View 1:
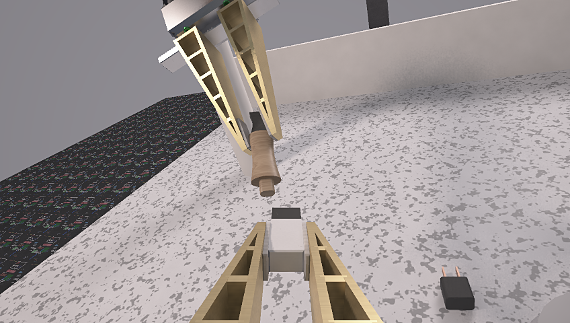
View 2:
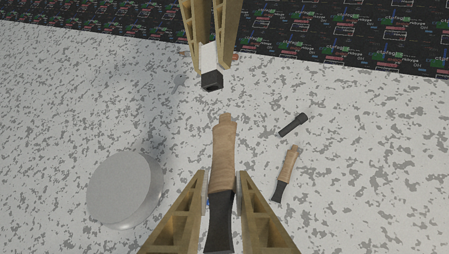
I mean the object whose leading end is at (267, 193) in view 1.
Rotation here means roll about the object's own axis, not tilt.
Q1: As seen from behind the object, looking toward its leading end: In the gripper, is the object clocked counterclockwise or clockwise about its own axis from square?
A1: Counterclockwise
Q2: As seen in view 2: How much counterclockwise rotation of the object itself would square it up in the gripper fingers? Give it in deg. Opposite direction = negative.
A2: -26.6
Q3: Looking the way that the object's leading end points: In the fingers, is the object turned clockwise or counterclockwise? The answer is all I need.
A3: Counterclockwise
